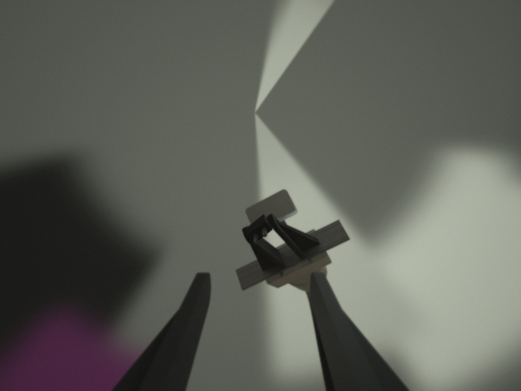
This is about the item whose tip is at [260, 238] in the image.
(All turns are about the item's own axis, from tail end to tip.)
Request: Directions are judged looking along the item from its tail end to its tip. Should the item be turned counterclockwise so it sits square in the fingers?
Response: Yes

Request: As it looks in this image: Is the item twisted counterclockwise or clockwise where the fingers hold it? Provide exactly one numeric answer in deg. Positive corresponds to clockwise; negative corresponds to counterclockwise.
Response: -11
